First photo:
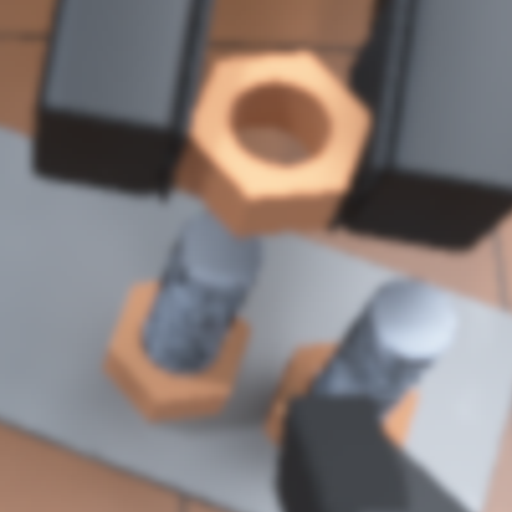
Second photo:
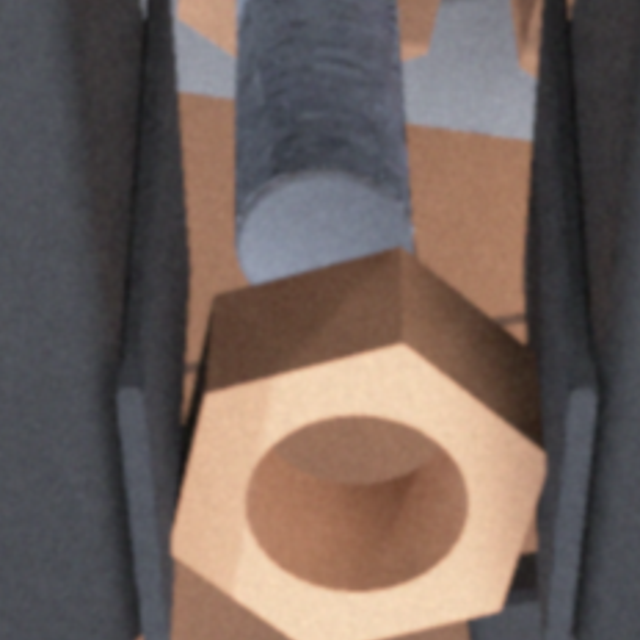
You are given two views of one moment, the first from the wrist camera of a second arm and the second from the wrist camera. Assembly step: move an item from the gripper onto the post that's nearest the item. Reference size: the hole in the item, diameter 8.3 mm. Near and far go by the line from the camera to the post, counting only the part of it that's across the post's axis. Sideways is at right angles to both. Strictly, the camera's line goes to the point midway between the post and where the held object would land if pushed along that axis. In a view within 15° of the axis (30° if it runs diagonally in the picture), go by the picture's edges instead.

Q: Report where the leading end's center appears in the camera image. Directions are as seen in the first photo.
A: (264, 168)
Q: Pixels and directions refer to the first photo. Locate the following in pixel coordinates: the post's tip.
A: (221, 246)
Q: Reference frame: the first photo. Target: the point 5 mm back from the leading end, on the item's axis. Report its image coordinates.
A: (275, 135)
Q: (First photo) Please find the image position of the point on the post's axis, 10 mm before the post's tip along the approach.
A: (243, 197)
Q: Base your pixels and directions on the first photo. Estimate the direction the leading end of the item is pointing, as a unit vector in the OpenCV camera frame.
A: [-0.01, 0.49, 0.87]
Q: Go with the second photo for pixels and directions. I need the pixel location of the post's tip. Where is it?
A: (324, 247)
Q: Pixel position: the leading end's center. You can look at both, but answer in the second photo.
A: (357, 398)
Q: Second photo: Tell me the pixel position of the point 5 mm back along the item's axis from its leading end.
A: (357, 476)
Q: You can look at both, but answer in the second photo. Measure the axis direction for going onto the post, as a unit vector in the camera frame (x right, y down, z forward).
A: [-0.02, -0.65, 0.76]
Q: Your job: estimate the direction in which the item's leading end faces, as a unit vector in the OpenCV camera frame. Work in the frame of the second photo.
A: [0.01, -0.59, 0.81]
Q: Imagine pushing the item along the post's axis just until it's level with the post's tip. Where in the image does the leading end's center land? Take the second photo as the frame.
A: (349, 212)
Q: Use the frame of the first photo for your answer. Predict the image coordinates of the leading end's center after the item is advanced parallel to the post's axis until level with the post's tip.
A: (236, 230)
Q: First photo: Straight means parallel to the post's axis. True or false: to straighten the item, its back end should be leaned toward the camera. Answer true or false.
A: true
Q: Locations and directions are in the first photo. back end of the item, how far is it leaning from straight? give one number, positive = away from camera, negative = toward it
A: +4°
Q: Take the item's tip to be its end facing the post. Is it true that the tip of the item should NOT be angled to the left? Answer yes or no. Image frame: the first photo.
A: no
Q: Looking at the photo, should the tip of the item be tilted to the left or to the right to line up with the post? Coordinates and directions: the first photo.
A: To the left.
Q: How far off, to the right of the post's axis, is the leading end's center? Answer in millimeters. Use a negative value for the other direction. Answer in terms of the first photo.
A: +1
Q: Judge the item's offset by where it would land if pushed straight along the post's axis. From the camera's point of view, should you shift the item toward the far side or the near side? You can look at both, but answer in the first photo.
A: The near side
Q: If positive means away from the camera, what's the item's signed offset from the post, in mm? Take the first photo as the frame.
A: +2 mm
